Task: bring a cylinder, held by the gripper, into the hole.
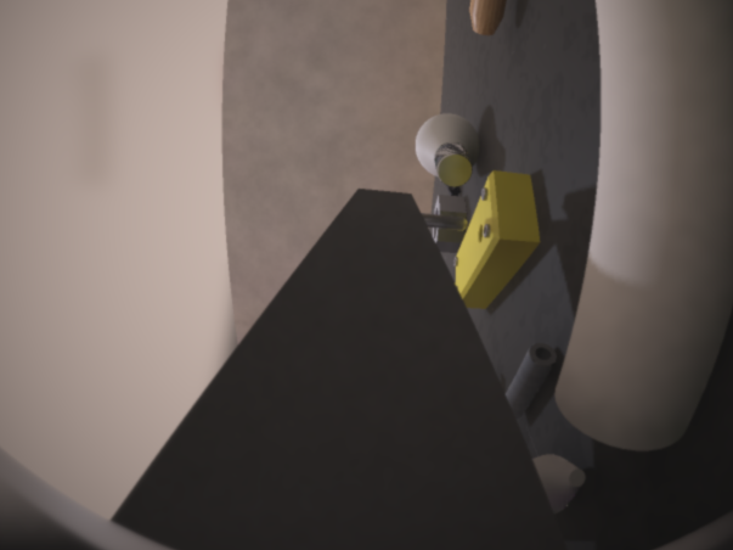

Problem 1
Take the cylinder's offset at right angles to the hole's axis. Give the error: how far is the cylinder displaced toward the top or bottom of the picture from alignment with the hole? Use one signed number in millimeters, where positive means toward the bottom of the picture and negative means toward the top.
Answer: -3 mm
